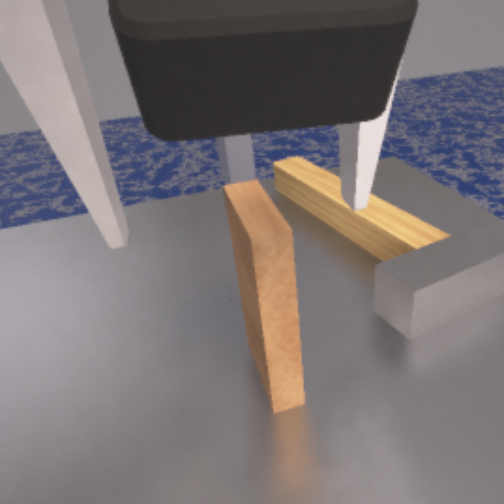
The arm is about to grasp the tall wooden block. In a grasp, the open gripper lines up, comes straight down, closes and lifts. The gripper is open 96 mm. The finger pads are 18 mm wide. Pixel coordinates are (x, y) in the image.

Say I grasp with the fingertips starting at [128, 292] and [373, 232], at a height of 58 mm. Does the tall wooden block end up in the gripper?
Yes
